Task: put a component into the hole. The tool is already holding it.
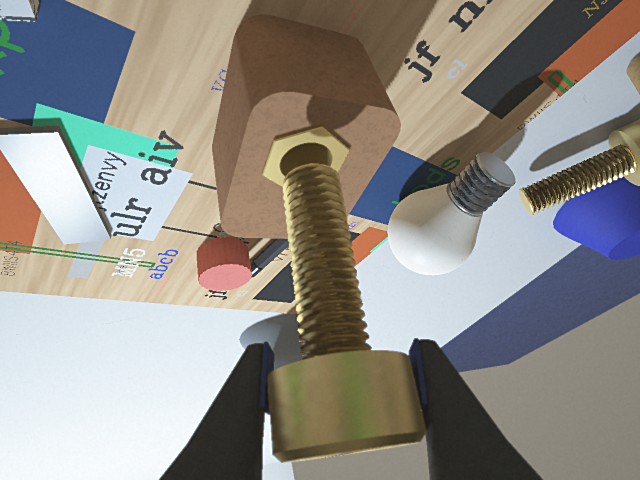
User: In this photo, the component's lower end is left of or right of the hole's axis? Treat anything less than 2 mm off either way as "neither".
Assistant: neither
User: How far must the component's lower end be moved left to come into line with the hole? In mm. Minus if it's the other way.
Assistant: -0.1
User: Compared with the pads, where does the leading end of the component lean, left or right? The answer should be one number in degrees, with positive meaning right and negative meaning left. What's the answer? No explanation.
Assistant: -7
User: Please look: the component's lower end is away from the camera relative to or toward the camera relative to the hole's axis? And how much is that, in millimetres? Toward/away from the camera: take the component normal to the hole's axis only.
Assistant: Toward, 6.7 mm
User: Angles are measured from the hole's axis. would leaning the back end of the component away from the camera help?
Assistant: no
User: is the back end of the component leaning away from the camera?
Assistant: yes
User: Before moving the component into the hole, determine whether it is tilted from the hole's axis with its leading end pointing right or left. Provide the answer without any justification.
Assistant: Right
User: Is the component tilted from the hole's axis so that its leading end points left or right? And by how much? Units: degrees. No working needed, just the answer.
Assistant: Right, 6°
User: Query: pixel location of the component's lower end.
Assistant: [311, 180]
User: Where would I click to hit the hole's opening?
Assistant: [306, 163]
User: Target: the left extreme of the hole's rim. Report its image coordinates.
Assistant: [280, 170]
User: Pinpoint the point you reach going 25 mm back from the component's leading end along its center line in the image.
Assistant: [320, 244]
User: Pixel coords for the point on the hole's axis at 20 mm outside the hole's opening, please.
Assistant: [318, 204]
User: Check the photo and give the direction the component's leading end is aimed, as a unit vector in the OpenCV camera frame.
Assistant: [-0.13, -0.87, 0.48]
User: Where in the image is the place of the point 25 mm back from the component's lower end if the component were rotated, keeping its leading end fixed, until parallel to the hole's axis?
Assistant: [328, 240]
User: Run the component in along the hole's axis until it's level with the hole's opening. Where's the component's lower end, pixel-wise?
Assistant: [302, 150]
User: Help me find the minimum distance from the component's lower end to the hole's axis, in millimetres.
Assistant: 6.7 mm
